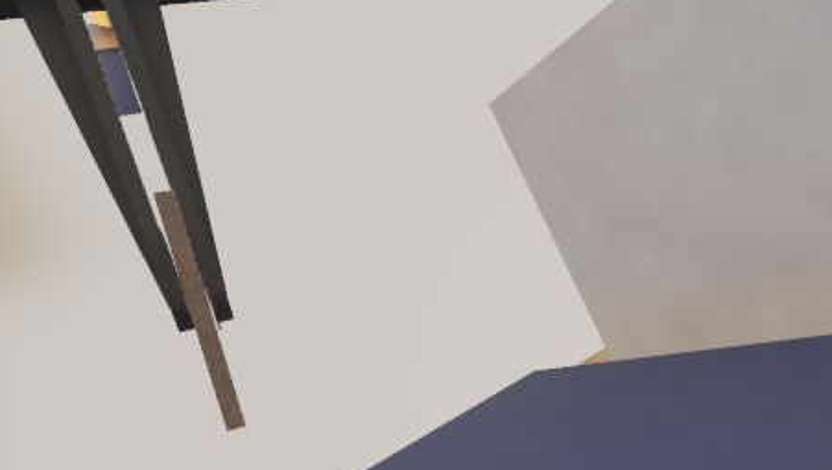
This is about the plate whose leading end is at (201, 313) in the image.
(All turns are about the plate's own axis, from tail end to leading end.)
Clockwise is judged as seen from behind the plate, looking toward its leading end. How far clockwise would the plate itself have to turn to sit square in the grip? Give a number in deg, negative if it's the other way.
3
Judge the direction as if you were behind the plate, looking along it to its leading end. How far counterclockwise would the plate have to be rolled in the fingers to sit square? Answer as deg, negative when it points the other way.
-3
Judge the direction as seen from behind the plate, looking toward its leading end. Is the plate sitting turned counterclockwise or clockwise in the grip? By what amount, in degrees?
Counterclockwise, 3 degrees
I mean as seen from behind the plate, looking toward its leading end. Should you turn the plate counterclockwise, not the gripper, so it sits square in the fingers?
No
